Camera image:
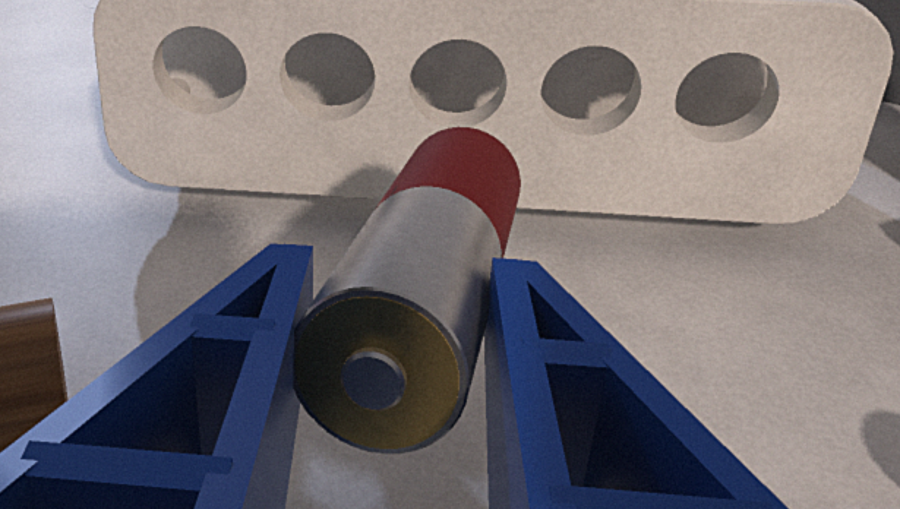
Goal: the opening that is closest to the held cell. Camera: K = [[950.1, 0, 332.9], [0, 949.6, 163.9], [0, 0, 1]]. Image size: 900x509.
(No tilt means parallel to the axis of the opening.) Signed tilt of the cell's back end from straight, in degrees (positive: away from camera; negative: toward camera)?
-12.6°

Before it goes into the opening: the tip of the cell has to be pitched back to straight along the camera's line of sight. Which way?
Toward the lens

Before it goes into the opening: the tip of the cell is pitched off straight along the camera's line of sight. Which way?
Away from the lens

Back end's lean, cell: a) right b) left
b

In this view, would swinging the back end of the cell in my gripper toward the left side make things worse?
Yes

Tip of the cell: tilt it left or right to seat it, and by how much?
Left by 8.4°

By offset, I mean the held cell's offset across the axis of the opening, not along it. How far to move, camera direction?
0.9 mm away from the camera.
